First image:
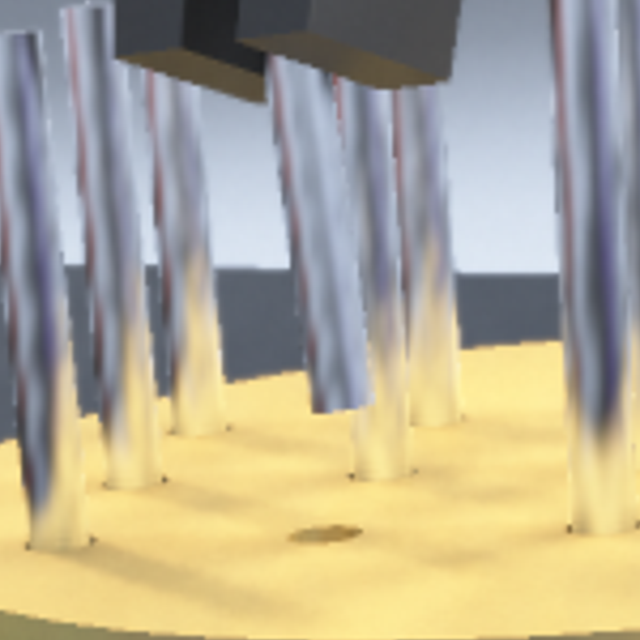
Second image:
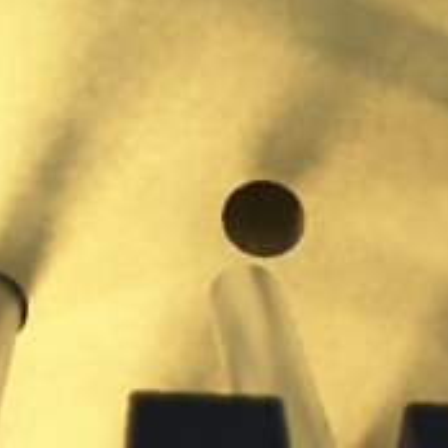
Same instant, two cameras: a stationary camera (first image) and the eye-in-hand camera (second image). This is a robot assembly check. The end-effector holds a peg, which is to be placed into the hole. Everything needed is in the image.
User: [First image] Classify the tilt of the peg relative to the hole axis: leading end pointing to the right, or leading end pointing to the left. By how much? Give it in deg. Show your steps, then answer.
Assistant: Leading end at (343, 406)
20 mm back along its center line: (312, 181)
If it were straight, that would be at (327, 180)
The difference has a component of 14.7 px to the left
At about 11.46 px/mm, that's 14.7 / 11.46 = 1.3 mm
Its tail end leans asin(1.3 / 20) = 4° that way, so its leading end points to the right
Answer: right, 4°
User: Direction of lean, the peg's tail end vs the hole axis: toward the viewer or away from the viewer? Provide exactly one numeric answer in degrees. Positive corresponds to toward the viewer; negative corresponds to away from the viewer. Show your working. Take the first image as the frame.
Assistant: If it were straight, the peg would be seen about 79° from end-on
It's seen about 82° from end-on
Its tail end leans 82 - 79 = 3° away from the viewer, so its leading end points toward the viewer
Answer: -3
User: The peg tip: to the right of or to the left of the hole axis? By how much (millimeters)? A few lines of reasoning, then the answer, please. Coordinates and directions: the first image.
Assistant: Leading end at (343, 406), hole at (324, 534)
Gap along the axis ≈ 11.5 mm
Pushed straight in, it lands at (351, 532)
Its miss has a component of 27.5 px to the right
Scale that way ≈ 11.07 px/mm
Offset = 27.5 / 11.07 = 2.5 mm
Answer: right, 2.5 mm
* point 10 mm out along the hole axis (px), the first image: (316, 425)
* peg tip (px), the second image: (246, 300)
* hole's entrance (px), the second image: (263, 219)
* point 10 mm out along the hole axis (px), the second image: (272, 274)
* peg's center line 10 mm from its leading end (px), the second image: (266, 371)
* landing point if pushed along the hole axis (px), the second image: (238, 234)
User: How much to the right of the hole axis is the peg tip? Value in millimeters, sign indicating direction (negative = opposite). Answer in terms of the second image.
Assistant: -2.2
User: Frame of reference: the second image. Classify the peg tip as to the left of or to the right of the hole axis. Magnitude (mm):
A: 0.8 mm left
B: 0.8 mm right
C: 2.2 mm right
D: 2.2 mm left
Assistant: D
